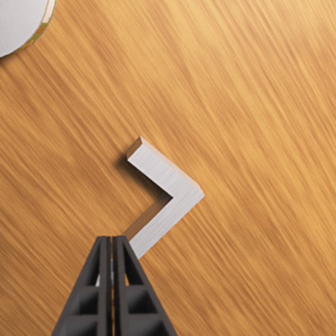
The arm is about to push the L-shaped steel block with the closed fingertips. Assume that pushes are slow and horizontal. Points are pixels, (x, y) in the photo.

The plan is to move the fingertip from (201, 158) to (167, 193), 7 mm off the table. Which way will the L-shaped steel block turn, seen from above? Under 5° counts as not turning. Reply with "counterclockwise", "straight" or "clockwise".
straight
